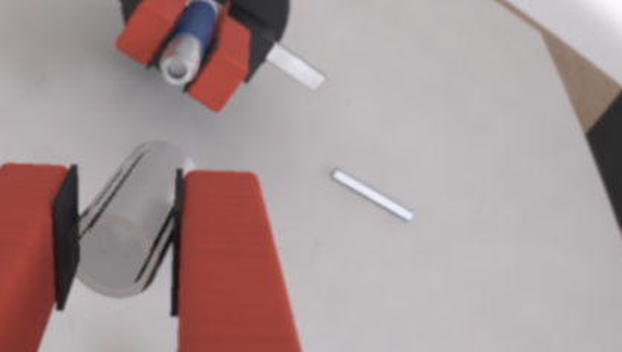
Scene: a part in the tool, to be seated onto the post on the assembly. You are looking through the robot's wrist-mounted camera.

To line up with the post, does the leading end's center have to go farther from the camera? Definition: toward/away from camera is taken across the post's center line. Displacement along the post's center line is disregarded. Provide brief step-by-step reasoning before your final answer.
Leading end at (159, 176), post at (177, 70)
Gap along the axis ≈ 67.6 mm
Pushed straight on, it lands at (190, 82)
Its miss has a component of 7.2 px farther from the camera
Scale that way ≈ 3.34 px/mm
Offset = 7.2 / 3.34 = 2.2 mm
Answer: No
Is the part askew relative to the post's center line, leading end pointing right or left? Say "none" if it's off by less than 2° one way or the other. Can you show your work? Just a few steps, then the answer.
Leading end at (159, 176)
30 mm back along its center line: (114, 250)
If it were straight, that would be at (134, 252)
The difference has a component of 19.8 px left
At about 6.28 px/mm, that's 19.8 / 6.28 = 3.2 mm
Its back end leans asin(3.2 / 30) = 6° that way, so its leading end points right
Answer: Right
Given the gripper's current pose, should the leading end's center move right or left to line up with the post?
Left
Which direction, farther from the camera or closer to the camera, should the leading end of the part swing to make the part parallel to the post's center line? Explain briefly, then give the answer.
If it were straight, the part would be seen about 25° from end-on
It's seen about 28° from end-on
Its back end leans 28 - 25 = 3° farther from the camera, so its leading end points closer to the camera
Answer: Farther
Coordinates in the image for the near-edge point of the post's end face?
(182, 56)
